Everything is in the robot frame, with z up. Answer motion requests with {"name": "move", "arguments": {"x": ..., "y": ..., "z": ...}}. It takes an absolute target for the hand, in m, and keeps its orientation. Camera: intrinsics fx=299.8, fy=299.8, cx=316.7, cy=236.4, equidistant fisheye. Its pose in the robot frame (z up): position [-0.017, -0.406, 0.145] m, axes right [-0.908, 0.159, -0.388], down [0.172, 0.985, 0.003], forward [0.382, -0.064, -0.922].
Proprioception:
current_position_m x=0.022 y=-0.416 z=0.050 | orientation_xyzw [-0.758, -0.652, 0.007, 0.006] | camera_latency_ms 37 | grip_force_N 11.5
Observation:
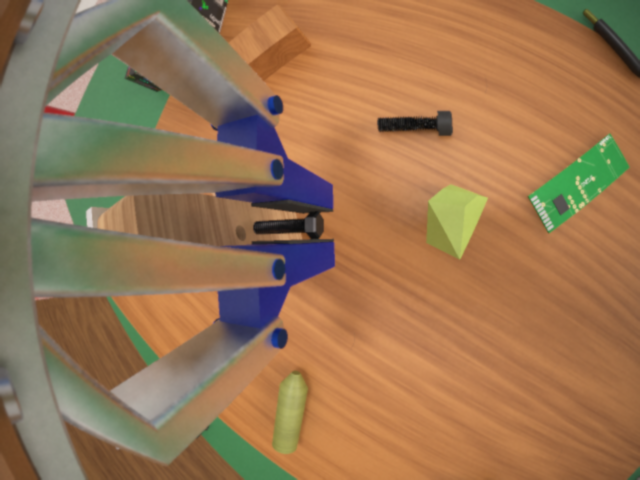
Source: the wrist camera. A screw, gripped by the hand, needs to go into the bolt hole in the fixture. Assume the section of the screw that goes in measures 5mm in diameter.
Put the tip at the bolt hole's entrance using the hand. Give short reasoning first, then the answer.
Now at x=0.022 y=-0.416 z=0.050
Move by x=0.007 y=0.001 z=0.001
x: 0.022 + 0.007 = 0.029
y: -0.416 + 0.001 = -0.415
z: 0.050 + 0.001 = 0.051
So: {"name": "move", "arguments": {"x": 0.029, "y": -0.415, "z": 0.051}}
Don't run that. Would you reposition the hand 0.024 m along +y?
{"name": "move", "arguments": {"x": 0.022, "y": -0.392, "z": 0.050}}
